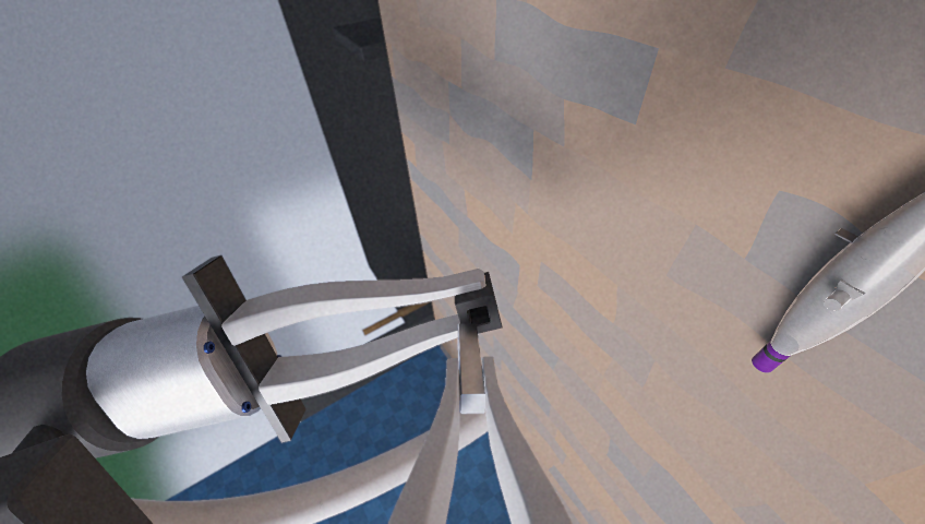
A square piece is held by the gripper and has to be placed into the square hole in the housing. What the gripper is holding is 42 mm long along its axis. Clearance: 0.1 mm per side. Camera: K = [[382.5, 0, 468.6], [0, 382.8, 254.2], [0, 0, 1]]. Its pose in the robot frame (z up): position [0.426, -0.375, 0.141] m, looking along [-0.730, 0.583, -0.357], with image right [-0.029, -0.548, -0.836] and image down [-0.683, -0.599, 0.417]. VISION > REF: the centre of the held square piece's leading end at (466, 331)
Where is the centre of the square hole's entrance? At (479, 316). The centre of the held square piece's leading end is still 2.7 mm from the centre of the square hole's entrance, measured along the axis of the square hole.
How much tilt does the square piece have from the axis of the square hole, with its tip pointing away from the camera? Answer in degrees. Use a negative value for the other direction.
0.0

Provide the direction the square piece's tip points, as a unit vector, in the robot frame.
[-0.42, 0.79, -0.44]

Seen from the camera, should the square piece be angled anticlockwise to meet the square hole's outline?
Yes

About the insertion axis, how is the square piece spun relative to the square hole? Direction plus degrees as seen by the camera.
CW 15.5°

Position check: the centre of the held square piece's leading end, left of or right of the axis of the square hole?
left

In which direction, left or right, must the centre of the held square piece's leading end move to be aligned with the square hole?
right

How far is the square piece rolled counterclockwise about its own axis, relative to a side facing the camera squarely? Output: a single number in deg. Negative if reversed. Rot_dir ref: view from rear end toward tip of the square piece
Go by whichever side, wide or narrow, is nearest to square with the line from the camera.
-5.9

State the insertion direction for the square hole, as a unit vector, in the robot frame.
[-0.42, 0.79, -0.44]

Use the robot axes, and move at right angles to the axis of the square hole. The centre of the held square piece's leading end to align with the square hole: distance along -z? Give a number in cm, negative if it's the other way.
+0.61

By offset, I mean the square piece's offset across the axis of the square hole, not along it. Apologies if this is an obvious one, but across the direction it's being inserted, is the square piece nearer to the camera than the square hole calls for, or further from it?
further

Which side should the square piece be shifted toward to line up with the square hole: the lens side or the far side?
the lens side

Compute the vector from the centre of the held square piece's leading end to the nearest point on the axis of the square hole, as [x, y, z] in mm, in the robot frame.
[4.9, -0.8, -6.1]

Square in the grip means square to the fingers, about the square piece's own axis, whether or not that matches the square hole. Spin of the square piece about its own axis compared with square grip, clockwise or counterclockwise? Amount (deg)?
4.1 degrees clockwise

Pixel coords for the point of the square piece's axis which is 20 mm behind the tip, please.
(469, 361)

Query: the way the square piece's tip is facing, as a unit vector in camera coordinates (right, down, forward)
[-0.05, -0.37, 0.93]

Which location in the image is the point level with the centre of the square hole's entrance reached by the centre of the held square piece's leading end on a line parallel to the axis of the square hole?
(466, 328)
